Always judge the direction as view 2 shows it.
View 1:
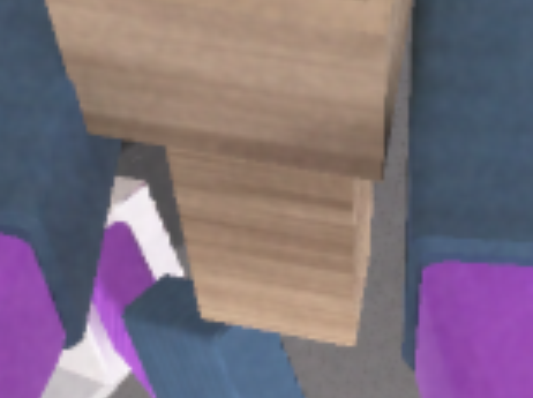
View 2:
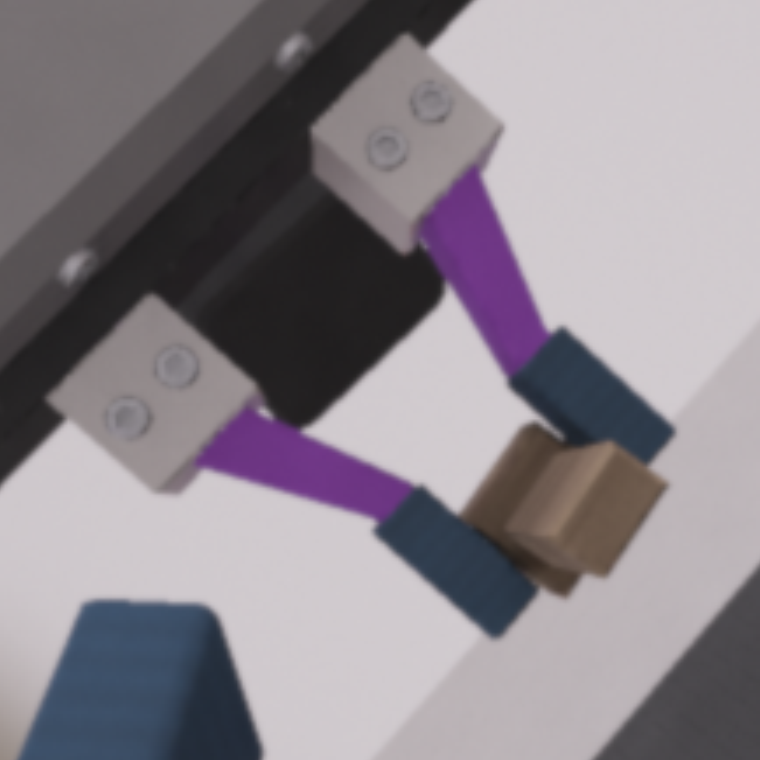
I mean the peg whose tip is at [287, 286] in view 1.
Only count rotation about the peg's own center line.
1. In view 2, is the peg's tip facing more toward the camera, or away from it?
toward

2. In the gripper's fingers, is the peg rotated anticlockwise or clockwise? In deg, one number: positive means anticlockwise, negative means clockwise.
6
